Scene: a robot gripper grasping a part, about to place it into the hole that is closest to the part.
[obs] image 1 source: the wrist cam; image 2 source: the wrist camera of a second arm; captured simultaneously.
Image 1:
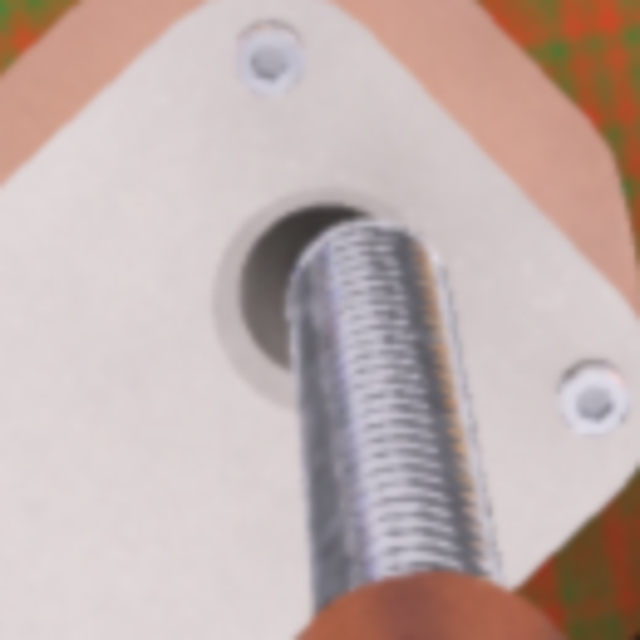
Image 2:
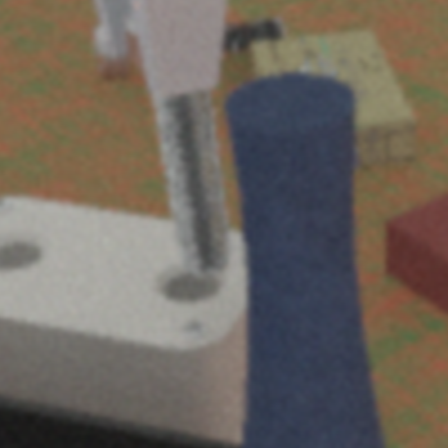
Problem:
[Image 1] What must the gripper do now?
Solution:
Swing the part's back end 4 degrees to the left and 4 degrees nearer to the camera, pivoting on its tip. Move the part 2.5 mm to the left and 2.6 mm further from the camera. Then slide it straight in.
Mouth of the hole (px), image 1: (327, 302)
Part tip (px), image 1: (369, 293)
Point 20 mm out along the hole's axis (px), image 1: (322, 438)
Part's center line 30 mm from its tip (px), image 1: (402, 549)
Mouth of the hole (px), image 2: (191, 281)
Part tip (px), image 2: (206, 261)
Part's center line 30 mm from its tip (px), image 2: (186, 129)
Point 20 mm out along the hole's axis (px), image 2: (182, 192)
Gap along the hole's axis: 5.3 mm
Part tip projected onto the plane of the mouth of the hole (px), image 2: (208, 283)
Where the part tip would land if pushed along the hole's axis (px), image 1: (369, 261)
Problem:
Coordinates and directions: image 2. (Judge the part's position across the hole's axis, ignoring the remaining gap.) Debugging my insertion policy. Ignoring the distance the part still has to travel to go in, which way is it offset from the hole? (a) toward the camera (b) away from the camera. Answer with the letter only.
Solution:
a
